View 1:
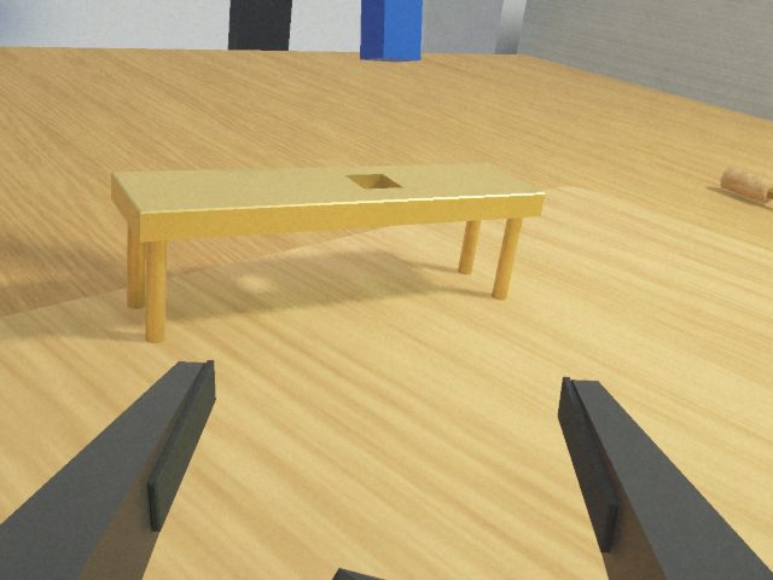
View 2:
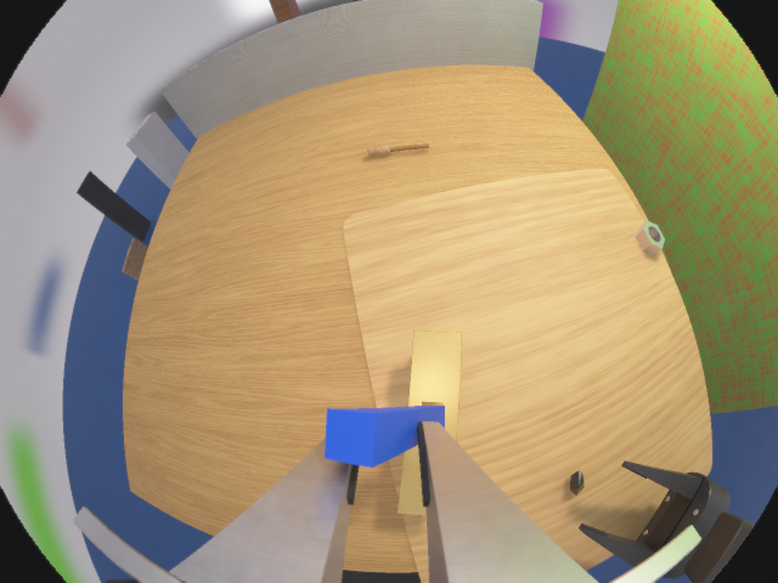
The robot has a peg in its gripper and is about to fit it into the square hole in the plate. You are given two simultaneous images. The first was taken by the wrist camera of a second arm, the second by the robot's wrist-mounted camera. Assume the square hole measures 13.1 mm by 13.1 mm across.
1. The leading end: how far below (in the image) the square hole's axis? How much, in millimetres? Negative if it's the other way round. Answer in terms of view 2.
0

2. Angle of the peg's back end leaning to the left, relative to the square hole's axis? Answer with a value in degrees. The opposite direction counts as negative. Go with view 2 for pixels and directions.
14

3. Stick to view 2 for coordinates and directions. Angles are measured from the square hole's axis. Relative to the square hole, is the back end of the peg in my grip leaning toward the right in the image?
No

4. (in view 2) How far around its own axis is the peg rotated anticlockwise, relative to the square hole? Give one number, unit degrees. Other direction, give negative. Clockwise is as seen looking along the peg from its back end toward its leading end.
3

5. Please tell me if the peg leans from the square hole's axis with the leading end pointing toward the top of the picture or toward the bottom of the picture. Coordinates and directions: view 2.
Down
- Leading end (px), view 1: (390, 60)
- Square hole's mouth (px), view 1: (373, 181)
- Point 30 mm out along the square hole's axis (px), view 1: (386, 79)
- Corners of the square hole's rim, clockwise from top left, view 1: (344, 175), (382, 173), (403, 187), (364, 189)
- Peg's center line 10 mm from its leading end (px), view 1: (391, 22)
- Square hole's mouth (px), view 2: (431, 412)
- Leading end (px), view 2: (432, 417)
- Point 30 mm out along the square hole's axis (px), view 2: (432, 416)
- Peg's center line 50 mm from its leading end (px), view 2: (397, 426)
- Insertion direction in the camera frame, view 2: [0.15, 0.36, 0.92]
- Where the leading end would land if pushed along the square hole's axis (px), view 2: (432, 412)
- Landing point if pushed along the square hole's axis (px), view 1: (374, 181)

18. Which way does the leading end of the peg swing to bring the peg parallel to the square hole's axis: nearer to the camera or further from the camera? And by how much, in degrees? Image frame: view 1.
Further, 12°

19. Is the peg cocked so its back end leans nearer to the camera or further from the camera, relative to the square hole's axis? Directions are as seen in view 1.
Further
